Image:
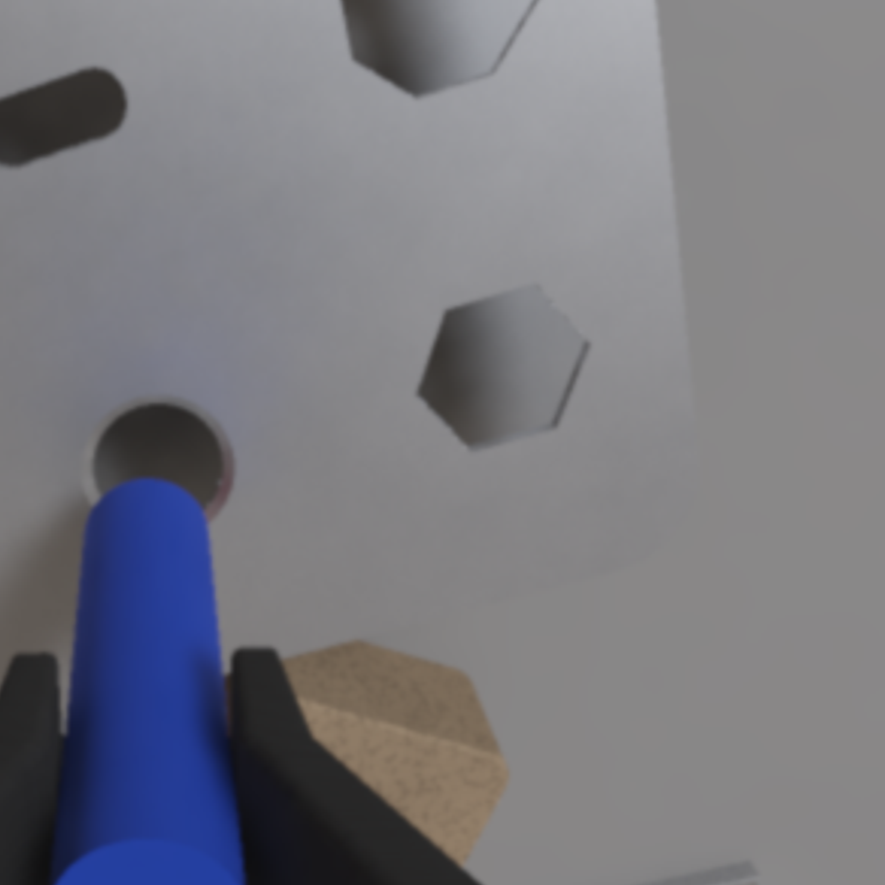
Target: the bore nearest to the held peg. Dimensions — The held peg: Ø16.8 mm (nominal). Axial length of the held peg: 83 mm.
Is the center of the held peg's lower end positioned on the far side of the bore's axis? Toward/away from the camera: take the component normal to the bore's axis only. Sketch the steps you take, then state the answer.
Tip at (146, 539), bore at (157, 471)
Gap along the axis ≈ 13.1 mm
Pushed straight in, it lands at (146, 503)
Its miss has a component of 32.0 px away from the camera
Scale that way ≈ 6.82 px/mm
Offset = 32.0 / 6.82 = 4.7 mm
Answer: yes

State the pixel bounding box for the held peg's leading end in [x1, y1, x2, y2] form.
[83, 479, 208, 596]

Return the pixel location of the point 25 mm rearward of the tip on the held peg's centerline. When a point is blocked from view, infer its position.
(146, 620)

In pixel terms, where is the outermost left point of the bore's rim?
(92, 472)
